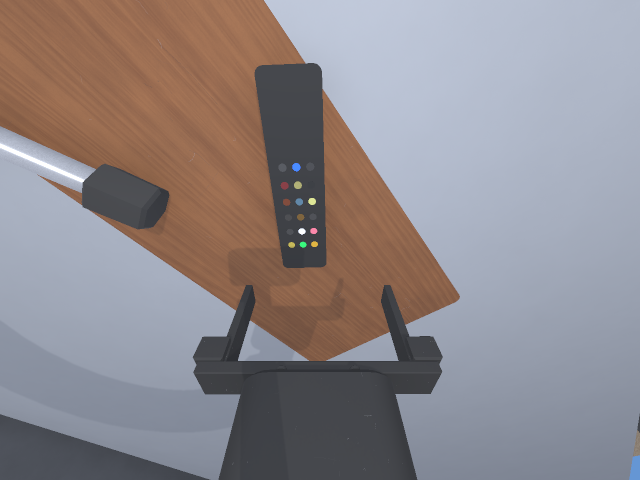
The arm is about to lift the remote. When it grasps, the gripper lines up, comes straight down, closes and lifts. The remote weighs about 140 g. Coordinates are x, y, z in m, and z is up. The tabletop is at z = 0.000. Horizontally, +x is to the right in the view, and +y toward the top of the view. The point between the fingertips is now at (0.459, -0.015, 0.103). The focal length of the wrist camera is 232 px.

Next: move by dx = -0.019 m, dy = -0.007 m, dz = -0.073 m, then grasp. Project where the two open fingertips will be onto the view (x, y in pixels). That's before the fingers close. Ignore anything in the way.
(253, 244) and (345, 244)

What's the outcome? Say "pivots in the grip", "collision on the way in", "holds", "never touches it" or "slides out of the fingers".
never touches it

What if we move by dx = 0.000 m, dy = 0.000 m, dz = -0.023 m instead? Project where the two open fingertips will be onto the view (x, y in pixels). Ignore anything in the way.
(261, 271) and (375, 271)

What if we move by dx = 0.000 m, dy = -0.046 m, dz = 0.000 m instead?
(262, 333) and (374, 333)

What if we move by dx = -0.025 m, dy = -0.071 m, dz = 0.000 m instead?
(237, 351) and (341, 351)

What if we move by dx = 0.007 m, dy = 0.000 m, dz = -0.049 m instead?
(275, 252) and (377, 252)

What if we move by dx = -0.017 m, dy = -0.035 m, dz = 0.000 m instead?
(239, 325) and (354, 325)

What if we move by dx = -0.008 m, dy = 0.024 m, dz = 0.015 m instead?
(228, 281) and (379, 281)

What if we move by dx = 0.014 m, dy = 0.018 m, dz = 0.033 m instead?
(261, 312) and (426, 312)

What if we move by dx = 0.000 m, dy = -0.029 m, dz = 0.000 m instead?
(259, 319) and (376, 319)
